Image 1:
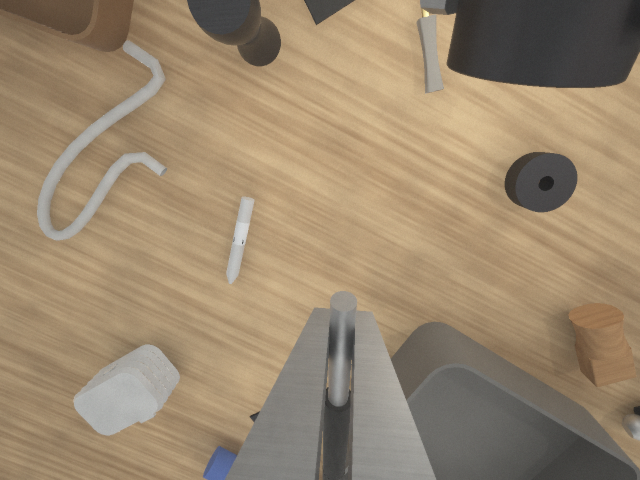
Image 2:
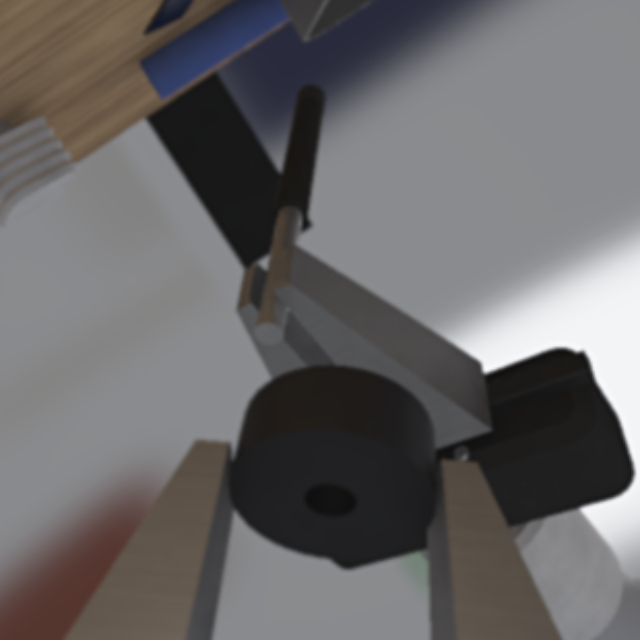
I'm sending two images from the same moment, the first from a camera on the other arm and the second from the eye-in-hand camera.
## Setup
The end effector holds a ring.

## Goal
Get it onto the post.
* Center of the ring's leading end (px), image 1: x=528, y=69
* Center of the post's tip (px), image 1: x=343, y=301
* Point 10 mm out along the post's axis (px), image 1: x=345, y=276
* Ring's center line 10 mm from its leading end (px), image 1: x=547, y=12
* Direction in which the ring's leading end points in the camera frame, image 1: [0.00, 0.81, 0.59]
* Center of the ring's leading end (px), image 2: x=337, y=434
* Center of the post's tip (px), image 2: x=269, y=334
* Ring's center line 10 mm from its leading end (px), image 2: x=332, y=480
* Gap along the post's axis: 58.5 mm
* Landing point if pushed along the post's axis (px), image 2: x=351, y=236
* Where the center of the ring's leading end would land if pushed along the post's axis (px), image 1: x=458, y=273

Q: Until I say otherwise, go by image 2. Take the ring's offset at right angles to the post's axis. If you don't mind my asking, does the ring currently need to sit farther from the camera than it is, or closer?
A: farther

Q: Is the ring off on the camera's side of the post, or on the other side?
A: the camera's side

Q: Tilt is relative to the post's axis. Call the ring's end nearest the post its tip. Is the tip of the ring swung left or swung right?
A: It's swung right.

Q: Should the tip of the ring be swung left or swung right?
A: It should be swung left.

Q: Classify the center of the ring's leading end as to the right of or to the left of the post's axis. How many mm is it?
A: Right, 16.9 mm

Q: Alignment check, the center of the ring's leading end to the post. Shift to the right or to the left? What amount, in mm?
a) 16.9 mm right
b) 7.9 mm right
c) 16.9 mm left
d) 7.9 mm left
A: c

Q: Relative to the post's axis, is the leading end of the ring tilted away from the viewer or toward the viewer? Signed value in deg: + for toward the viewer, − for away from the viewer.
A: -2

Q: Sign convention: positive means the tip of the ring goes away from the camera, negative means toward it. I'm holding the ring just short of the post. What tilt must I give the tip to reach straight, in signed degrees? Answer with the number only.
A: -2

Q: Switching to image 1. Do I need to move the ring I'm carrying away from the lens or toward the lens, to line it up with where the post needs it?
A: I need to move it toward the lens.

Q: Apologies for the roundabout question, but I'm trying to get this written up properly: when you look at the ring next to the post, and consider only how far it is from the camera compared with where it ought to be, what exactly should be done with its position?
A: Move it closer to the camera
